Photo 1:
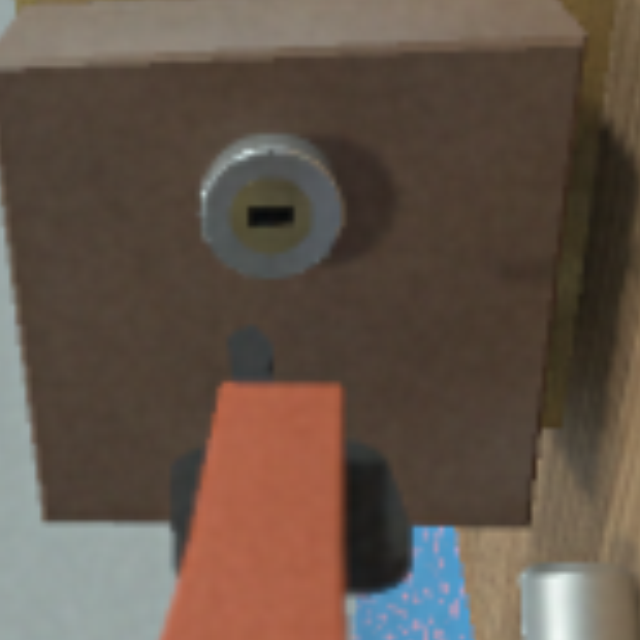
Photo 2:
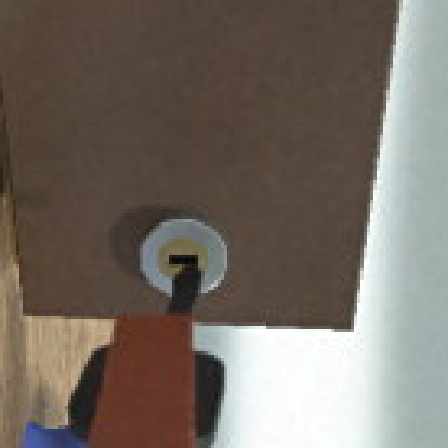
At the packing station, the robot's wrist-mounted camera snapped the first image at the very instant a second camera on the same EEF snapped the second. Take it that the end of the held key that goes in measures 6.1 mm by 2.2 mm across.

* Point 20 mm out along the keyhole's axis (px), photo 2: [176, 301]
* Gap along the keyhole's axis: 20.2 mm
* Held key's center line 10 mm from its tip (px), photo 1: [256, 368]
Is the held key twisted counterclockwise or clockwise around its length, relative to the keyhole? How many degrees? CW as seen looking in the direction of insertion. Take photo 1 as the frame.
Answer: Can't tell exactly from this view: probably between 5° clockwise and 26° counterclockwise. I'd look again from closer, or from another side.
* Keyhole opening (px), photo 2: [182, 259]
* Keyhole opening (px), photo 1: [271, 216]
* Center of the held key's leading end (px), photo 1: [249, 333]
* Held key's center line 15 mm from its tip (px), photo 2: [178, 306]
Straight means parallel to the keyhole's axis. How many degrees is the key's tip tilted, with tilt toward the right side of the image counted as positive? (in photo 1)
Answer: -6°
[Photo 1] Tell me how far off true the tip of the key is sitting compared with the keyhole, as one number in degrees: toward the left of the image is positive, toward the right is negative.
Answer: 6°
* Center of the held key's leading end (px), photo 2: [190, 268]
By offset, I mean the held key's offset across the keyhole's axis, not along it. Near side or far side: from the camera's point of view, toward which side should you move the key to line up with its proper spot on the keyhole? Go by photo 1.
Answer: Near side
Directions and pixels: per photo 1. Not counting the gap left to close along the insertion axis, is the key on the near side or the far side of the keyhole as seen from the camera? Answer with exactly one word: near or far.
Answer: far
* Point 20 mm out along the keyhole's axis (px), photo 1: [270, 276]
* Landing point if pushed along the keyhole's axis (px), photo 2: [195, 228]
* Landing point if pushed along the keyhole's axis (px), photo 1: [252, 268]
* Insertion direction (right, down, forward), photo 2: [0.21, -0.49, 0.85]
